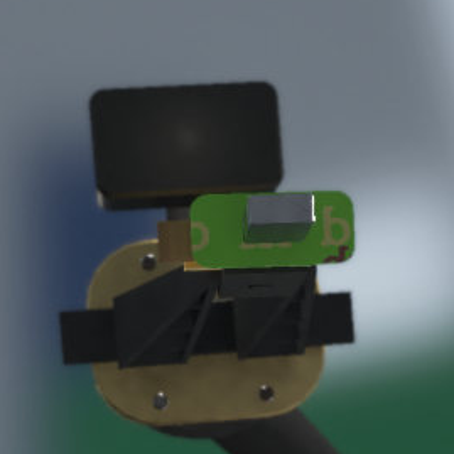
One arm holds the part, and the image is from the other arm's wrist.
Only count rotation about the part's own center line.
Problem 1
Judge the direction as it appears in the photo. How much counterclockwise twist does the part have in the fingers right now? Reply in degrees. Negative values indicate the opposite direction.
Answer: -2
